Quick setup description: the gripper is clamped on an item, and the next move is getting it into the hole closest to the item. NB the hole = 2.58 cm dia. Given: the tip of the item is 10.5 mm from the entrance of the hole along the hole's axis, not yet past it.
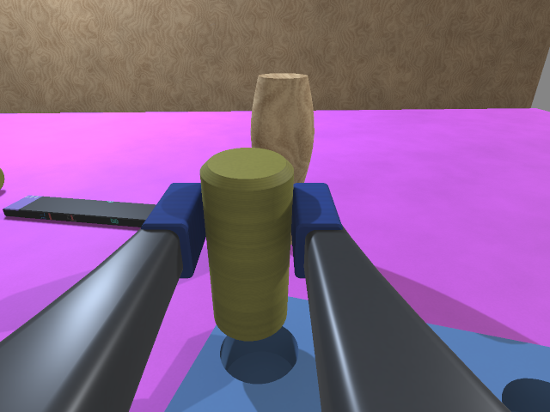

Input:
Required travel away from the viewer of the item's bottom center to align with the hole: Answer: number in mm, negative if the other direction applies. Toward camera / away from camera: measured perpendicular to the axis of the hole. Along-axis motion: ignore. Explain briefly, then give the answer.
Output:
Bottom at (250, 315), hole at (259, 349)
Gap along the axis ≈ 10.5 mm
Pushed straight in, it lands at (251, 338)
Its miss has a component of 11.2 px away from the viewer
Scale that way ≈ 2.35 px/mm
Offset = 11.2 / 2.35 = 4.8 mm
So: -4.8

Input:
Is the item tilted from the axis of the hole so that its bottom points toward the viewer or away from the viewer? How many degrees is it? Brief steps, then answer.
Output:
If it were straight, the item would be seen about 47° from end-on
It's seen about 42° from end-on
Its back end leans 47 - 42 = 5° toward the viewer, so its bottom points away from the viewer
So: 5 degrees away
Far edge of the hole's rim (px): (258, 320)
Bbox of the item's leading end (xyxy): [220, 293, 280, 339]
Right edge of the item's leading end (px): (280, 313)
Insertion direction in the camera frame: [0.00, 0.90, 0.44]
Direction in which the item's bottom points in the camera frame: [-0.02, 0.86, 0.51]
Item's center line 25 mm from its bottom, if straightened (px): (248, 250)
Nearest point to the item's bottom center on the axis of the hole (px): (258, 325)
